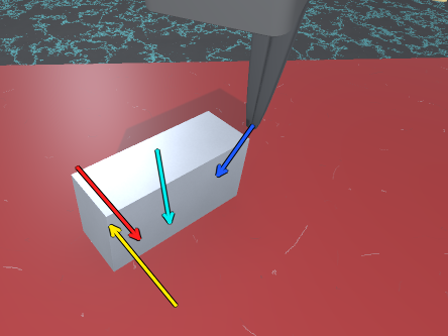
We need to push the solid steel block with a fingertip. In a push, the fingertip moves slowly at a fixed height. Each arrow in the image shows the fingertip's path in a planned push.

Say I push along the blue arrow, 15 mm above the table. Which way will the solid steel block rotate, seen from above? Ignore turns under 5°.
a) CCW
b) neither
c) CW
c
